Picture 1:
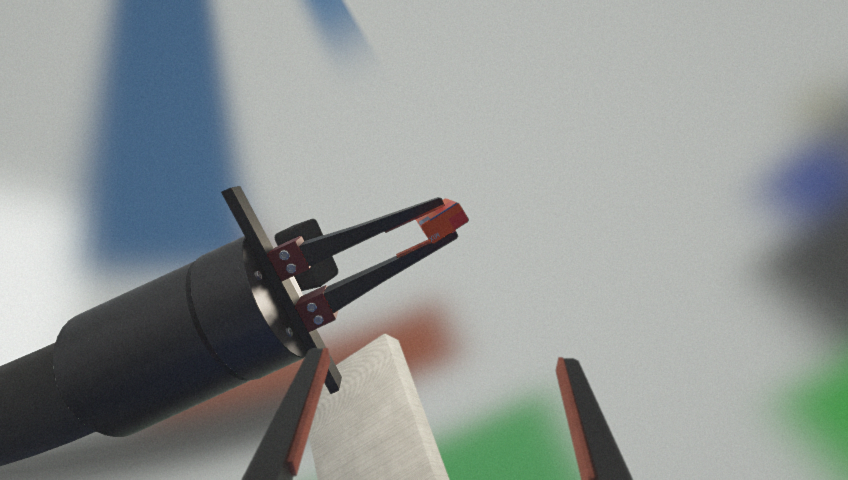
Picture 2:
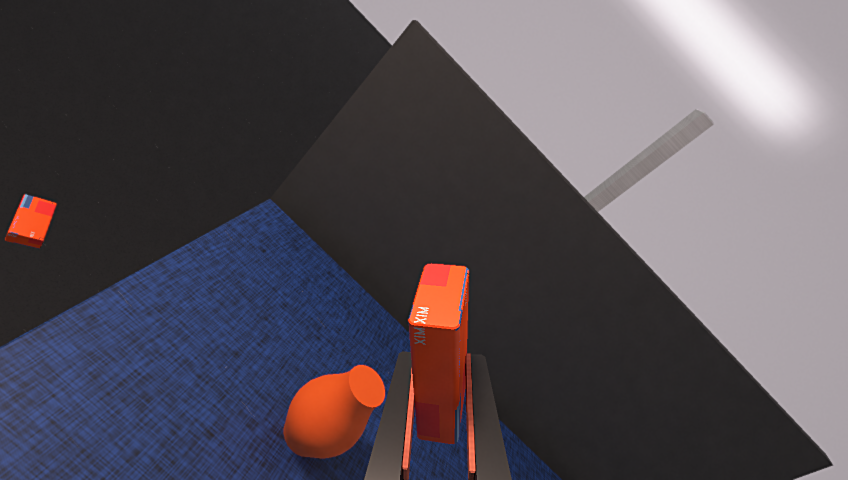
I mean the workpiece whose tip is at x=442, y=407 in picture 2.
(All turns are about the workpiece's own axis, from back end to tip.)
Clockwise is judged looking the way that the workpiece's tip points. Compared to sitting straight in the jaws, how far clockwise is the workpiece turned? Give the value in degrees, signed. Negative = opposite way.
7
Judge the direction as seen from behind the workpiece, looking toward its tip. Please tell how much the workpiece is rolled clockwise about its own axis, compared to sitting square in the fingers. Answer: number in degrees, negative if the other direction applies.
7
